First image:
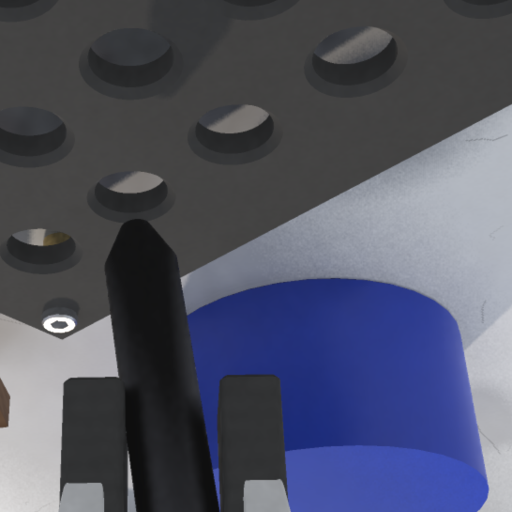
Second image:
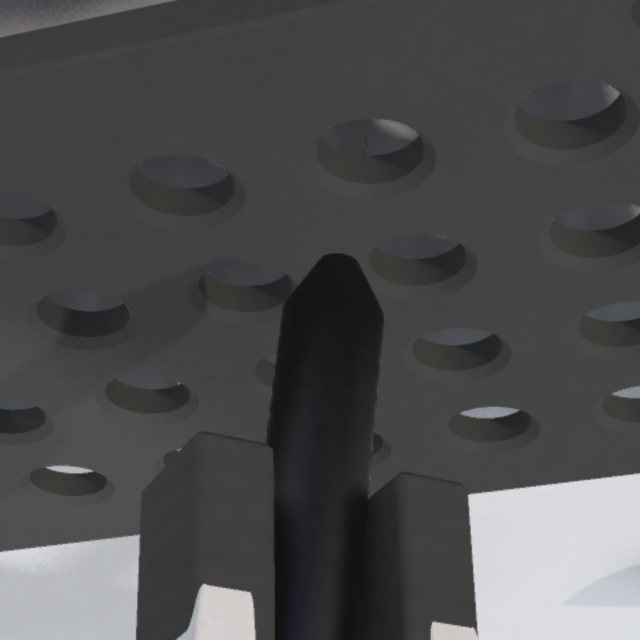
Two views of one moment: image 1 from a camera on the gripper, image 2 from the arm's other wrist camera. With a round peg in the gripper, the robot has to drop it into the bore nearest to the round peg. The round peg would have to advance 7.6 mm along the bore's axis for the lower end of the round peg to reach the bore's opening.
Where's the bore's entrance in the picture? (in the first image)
(131, 198)
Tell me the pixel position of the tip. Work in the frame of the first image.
(135, 227)
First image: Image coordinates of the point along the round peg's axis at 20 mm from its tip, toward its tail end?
(158, 383)
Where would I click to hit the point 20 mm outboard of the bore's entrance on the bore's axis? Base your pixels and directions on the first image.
(135, 343)
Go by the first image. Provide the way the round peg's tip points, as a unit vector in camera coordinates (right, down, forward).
[-0.14, -0.86, 0.48]
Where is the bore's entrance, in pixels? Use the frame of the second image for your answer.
(370, 160)
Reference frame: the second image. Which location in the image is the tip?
(338, 265)
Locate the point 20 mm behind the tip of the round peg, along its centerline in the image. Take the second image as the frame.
(315, 479)
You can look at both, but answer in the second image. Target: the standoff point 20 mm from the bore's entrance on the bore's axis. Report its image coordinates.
(373, 371)
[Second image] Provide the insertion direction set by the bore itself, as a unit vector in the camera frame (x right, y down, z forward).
[0.01, -0.87, 0.49]
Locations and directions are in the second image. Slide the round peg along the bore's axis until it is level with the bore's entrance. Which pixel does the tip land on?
(338, 190)
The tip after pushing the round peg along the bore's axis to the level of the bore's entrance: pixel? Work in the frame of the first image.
(133, 173)
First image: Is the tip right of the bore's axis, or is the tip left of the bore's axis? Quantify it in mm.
Right, 0.4 mm
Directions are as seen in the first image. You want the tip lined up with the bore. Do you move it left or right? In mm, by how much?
Left, 0.4 mm
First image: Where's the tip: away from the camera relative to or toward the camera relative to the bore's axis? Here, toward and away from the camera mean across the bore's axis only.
Toward
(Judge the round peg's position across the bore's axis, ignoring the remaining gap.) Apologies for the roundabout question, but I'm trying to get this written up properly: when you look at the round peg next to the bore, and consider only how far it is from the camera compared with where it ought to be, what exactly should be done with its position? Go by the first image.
Move it farther from the camera
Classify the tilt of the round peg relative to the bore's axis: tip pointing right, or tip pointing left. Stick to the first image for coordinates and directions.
Left
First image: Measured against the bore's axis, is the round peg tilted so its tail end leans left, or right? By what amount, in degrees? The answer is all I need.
Right, 6 degrees
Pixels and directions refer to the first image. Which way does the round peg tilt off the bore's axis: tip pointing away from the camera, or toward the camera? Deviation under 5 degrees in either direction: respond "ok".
ok
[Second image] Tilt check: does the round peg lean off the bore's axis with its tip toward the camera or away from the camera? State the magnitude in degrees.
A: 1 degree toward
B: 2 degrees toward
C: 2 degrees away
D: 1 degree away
C
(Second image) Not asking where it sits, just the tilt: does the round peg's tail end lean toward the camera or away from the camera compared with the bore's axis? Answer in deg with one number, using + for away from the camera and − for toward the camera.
-2
